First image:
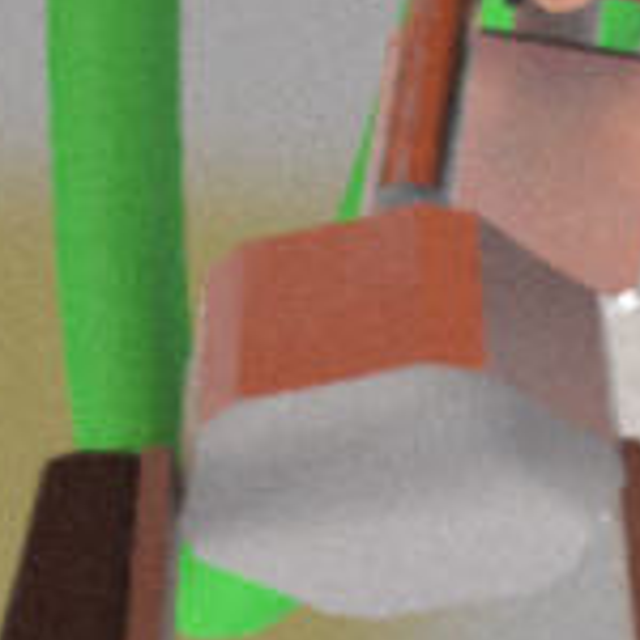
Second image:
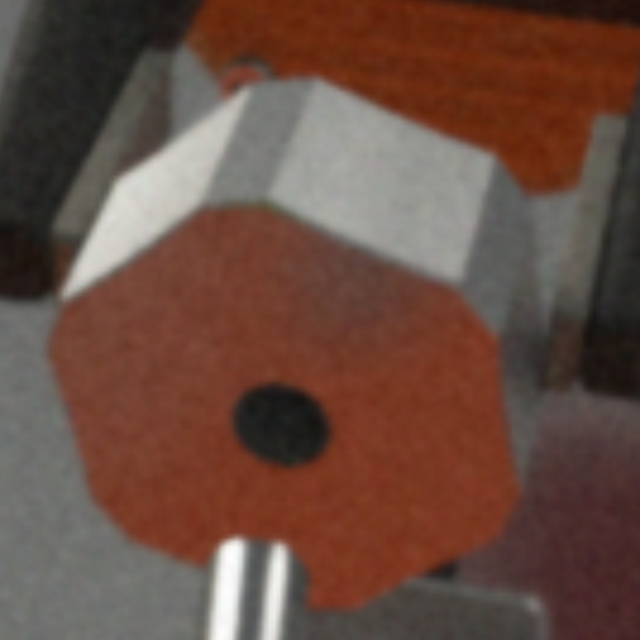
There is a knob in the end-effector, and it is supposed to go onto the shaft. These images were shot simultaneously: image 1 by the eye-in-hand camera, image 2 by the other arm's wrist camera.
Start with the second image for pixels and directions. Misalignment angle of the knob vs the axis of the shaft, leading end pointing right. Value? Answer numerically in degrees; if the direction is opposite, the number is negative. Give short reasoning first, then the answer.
Leading end at [281, 425]
10 mm back along its center line: [315, 327]
If it were straight, that would be at [293, 317]
The difference has a component of 23.8 px right
At about 16.04 px/mm, that's 23.8 / 16.04 = 1.5 mm
Its rear end leans asin(1.5 / 10) = 9° that way, so its leading end points left
=> -9
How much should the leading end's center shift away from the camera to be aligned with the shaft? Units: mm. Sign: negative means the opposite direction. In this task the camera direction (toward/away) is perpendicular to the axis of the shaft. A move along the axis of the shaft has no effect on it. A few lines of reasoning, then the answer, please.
Leading end at [281, 425], shaft at [257, 571]
Gap along the axis ≈ 12.9 mm
Pushed straight on, it lands at [264, 582]
Its miss has a component of 10.7 px away from the camera
Scale that way ≈ 12.66 px/mm
Offset = 10.7 / 12.66 = 0.8 mm
=> -0.8
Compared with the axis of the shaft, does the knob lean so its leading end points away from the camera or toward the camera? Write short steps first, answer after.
Leading end at [281, 425]
10 mm back along its center line: [315, 327]
If it were straight, that would be at [293, 317]
The difference has a component of 6.6 px away from the camera
At about 12.92 px/mm, that's 6.6 / 12.92 = 0.5 mm
Its rear end leans asin(0.5 / 10) = 3° that way, so its leading end points toward the camera
=> Toward
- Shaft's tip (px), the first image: [412, 214]
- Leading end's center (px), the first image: [395, 349]
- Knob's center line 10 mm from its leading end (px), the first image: [398, 466]
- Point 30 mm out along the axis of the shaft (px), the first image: [356, 568]
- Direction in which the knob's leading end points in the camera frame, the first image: [-0.06, -0.83, 0.55]
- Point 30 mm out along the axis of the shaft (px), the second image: [295, 234]
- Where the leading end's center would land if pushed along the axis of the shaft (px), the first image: [417, 207]
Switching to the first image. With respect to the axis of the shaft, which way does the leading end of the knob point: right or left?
Left
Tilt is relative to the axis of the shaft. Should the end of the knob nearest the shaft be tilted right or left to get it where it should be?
right
